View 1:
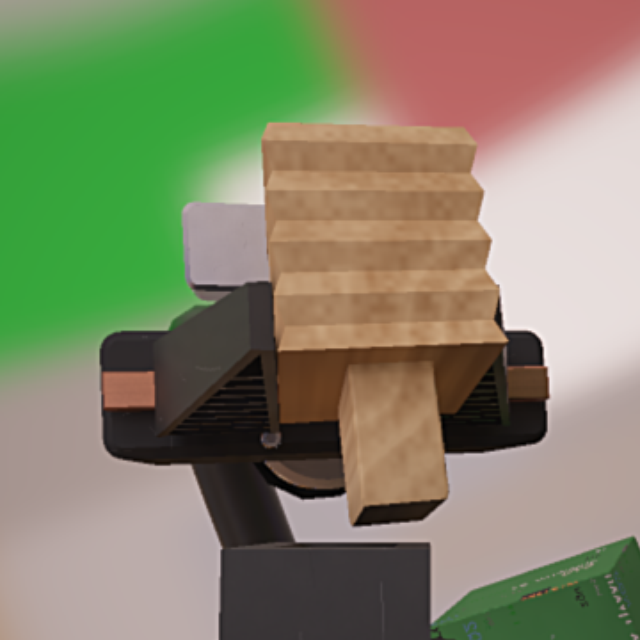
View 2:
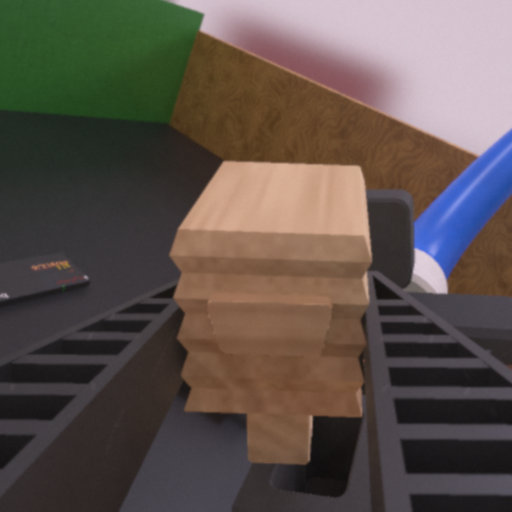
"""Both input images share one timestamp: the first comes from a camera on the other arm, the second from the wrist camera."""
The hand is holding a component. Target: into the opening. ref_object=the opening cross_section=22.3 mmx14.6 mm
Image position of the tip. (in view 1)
(396, 514)

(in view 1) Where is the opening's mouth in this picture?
(342, 545)

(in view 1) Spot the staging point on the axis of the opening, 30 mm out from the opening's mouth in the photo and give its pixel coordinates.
(344, 339)

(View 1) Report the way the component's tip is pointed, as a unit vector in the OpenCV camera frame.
[0.12, 0.97, -0.22]

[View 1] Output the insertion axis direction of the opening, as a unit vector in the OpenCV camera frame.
[0.00, 1.00, -0.09]

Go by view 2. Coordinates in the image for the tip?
(284, 422)

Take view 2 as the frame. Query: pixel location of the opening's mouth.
(320, 445)

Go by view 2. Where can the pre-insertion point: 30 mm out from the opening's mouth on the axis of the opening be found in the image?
(311, 313)

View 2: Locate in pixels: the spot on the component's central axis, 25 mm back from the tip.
(284, 324)

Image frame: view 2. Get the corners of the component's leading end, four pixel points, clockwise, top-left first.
(265, 386), (313, 387), (307, 464), (249, 462)

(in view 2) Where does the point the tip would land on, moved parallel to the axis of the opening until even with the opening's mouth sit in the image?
(286, 440)

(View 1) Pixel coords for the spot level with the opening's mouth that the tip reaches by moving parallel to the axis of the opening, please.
(396, 545)

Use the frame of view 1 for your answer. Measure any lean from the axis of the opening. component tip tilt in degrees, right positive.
6

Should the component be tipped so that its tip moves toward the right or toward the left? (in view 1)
Its tip should move toward the left.

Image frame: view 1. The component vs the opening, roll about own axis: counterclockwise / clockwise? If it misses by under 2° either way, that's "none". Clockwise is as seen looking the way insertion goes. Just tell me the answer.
Counterclockwise

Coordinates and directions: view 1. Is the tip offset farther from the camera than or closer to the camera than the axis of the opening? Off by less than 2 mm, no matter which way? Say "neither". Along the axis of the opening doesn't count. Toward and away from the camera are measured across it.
neither

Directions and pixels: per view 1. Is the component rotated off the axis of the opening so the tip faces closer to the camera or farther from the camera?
Closer

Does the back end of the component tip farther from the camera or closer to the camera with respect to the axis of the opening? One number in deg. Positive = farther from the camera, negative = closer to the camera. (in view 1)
8
